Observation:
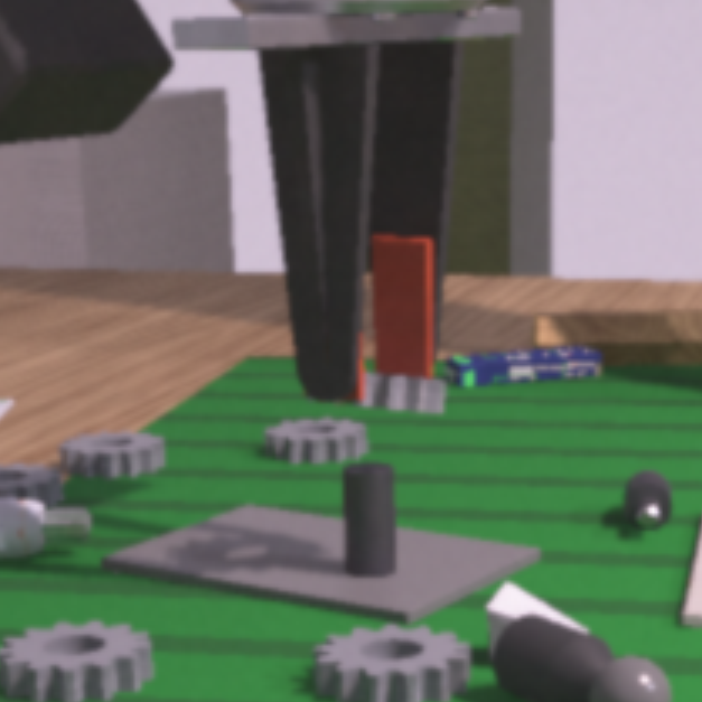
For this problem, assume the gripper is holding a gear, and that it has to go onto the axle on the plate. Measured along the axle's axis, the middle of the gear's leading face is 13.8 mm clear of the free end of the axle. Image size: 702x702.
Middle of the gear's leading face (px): (375, 407)
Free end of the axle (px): (368, 468)
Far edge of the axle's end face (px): (368, 462)
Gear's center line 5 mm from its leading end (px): (377, 385)
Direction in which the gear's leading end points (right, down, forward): [-0.09, 0.98, 0.16]
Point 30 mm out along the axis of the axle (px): (365, 337)
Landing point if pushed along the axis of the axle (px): (376, 466)
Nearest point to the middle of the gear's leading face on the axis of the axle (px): (366, 408)
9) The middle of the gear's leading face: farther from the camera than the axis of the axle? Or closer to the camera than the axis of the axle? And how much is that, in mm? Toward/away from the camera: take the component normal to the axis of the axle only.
Hard to tell from this view: probably between 1.0 mm closer and 13.0 mm farther. A closer look or another angle would help.
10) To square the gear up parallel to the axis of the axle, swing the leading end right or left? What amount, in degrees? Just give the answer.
6.4° right
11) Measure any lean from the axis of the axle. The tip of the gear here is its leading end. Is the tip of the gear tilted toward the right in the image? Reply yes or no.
no
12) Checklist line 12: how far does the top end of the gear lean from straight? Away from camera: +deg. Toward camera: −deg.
11.0°
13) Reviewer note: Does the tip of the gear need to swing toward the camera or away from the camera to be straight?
The tip needs to swing 11.0° away from the camera.
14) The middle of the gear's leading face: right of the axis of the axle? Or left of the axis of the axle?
Right
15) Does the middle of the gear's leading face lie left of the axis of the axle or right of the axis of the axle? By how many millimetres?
1.9 mm right
